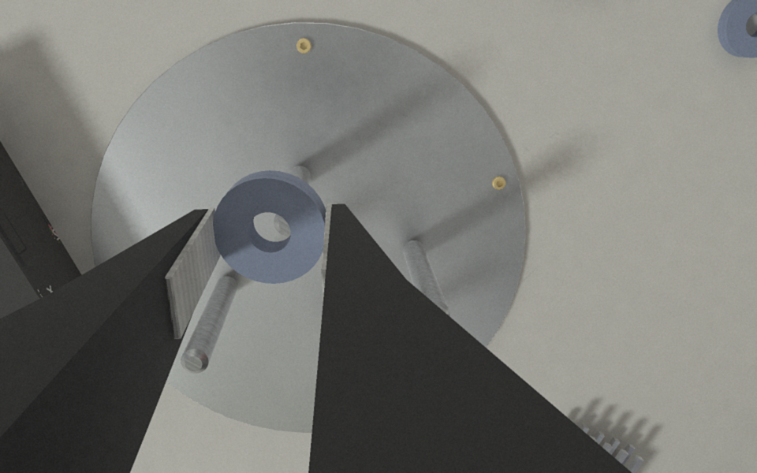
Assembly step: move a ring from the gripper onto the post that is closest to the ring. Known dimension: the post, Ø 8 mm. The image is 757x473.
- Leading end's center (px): (274, 222)
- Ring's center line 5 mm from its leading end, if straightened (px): (271, 229)
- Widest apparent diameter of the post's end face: 18 px
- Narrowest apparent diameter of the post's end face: 17 px
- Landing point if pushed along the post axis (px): (288, 179)
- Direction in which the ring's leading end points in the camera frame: [0.02, -0.37, 0.93]
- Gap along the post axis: 40 mm
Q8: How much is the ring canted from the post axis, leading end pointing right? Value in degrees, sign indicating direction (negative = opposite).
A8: 3
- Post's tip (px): (288, 224)
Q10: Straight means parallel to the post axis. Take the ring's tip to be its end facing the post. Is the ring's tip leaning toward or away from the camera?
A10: It's leaning toward the camera.
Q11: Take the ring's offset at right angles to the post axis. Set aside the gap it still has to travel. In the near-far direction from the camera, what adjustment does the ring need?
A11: Move it farther from the camera.
